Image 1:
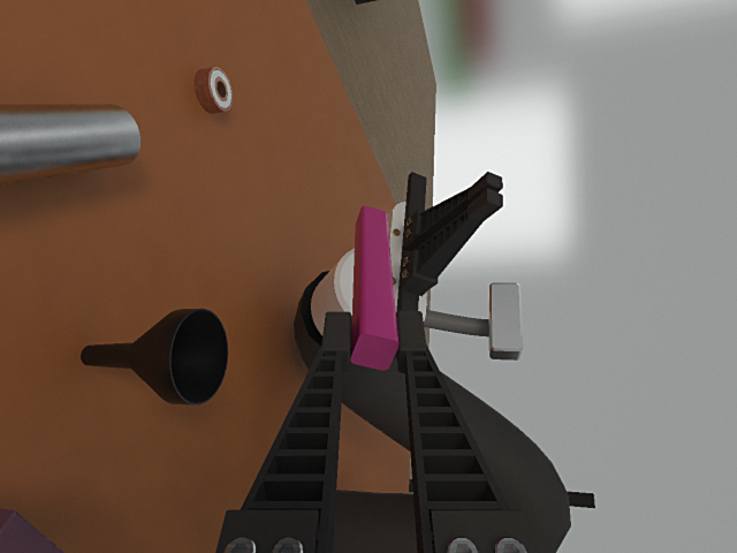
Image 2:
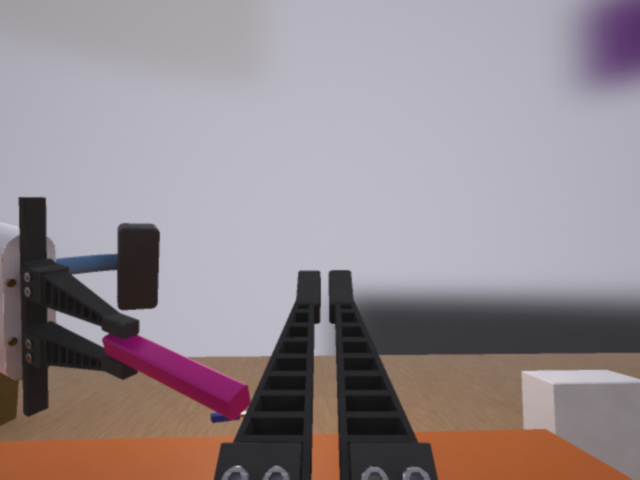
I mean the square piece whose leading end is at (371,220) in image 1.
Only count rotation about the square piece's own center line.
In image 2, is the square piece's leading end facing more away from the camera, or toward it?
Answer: toward
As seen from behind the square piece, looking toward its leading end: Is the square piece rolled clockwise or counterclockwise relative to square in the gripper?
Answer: clockwise
